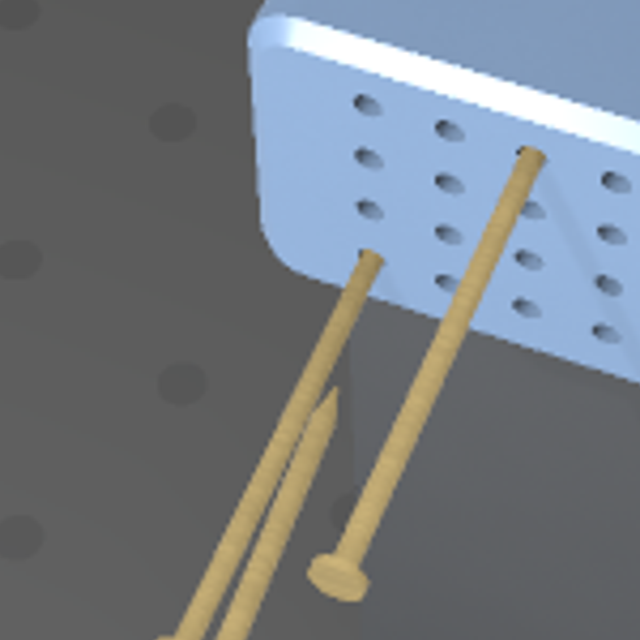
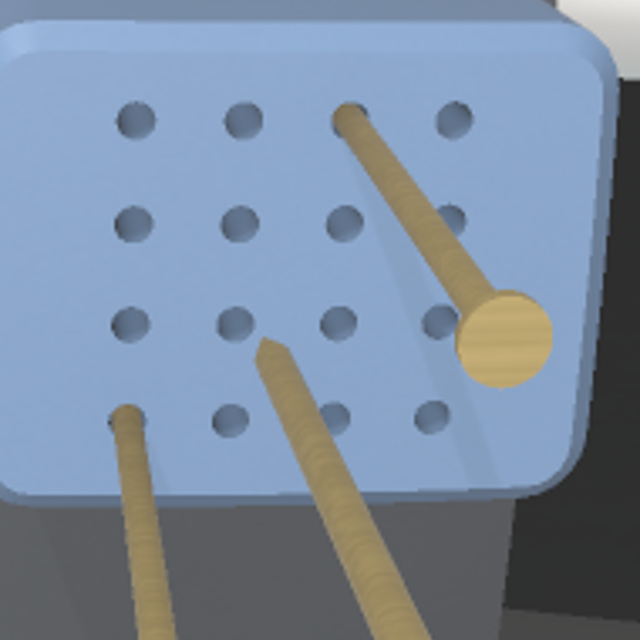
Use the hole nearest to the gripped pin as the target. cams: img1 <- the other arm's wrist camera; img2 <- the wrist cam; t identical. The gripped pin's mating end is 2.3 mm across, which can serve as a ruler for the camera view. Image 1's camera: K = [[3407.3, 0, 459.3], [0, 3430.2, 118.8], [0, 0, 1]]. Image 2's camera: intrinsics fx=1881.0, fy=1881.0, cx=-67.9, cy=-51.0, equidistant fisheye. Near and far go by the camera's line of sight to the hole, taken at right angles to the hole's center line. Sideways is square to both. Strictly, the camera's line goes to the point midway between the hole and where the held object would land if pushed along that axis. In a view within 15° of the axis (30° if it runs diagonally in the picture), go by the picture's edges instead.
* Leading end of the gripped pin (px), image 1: (336, 388)
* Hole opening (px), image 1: (449, 184)
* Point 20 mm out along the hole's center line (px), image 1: (370, 350)
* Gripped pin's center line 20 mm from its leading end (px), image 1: (258, 574)
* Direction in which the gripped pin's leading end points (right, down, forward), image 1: [0.32, -0.75, 0.57]
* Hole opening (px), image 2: (239, 224)
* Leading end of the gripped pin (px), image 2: (263, 339)
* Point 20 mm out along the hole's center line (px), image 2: (274, 313)
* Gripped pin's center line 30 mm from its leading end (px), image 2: (364, 556)
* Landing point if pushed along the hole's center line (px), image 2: (222, 225)
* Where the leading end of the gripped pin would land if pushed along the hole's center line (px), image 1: (436, 180)
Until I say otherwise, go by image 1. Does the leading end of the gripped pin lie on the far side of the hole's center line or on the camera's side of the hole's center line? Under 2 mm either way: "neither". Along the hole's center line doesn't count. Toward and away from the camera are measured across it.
neither
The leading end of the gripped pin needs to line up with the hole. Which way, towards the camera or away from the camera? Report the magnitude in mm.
Towards, 0.4 mm
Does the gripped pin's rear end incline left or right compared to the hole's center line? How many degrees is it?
Right, 2°
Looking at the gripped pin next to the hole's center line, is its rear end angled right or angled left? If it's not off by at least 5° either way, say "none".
none
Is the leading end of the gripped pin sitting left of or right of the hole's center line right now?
Left
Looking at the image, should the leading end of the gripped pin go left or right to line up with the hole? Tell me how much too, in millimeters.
Right, 1.3 mm
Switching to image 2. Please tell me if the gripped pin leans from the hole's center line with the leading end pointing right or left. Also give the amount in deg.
Left, 2°
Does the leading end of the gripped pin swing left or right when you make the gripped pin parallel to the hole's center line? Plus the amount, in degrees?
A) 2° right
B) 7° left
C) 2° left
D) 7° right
A
